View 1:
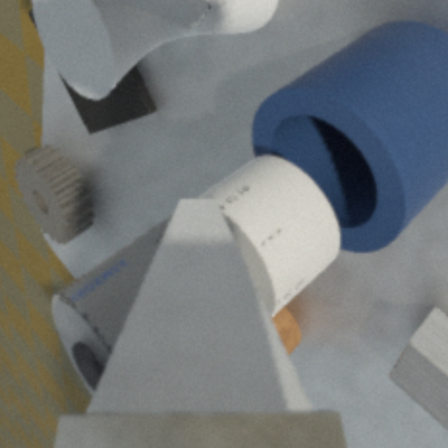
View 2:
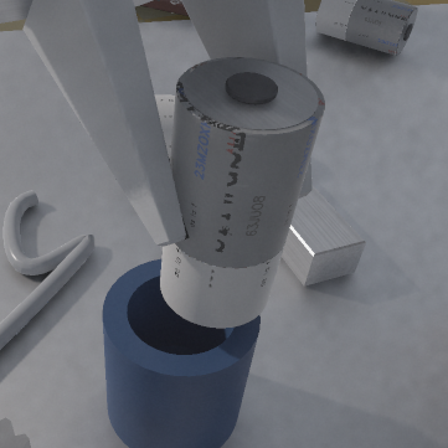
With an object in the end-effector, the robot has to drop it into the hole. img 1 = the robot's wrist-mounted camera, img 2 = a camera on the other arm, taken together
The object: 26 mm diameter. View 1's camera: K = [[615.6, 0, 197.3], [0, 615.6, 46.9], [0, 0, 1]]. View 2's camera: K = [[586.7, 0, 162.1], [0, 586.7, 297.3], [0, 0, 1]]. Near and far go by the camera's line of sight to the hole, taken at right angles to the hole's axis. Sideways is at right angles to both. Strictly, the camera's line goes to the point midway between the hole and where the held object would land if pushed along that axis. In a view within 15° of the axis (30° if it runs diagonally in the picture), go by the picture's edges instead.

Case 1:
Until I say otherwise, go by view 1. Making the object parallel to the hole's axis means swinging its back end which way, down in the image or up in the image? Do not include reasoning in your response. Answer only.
Down
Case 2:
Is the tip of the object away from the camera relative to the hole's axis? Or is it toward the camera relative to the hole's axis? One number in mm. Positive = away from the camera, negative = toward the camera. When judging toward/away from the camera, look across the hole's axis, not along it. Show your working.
View 1: leading end at x=290, y=210, hole at x=320, y=172
View 2: leading end at x=214, y=286, hole at x=181, y=311
Let g be the gap along the axis, d the offset away from view 1's camera, and s the offset downward in view 1
s ≈ 1.9 mm
In view 1 it looks 10.2 mm out along the axis: 0.77 g + 0.64 d - 0.01 s = 10.2
In view 2 it looks 7.2 mm across the axis (right is positive): 0.99 d - 0.11 s = 7.2
Solving: g = 7.1 mm, d = 7.5 mm
Answer: +7.5
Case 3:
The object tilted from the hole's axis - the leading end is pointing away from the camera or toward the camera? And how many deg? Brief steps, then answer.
If it were straight, the object would be seen about 54° from end-on
It's seen about 56° from end-on
Its back end leans 56 - 54 = 2° away from the camera, so its leading end points toward the camera
Answer: 2° toward
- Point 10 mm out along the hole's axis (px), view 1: x=291, y=196
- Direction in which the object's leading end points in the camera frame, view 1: [0.73, -0.36, 0.58]
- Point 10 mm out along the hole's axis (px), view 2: x=184, y=282
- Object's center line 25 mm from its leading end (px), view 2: x=229, y=204
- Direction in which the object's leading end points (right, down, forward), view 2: [-0.06, 0.66, 0.75]
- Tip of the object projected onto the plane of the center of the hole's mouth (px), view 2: x=211, y=306
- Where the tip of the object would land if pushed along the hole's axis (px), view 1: x=310, y=193
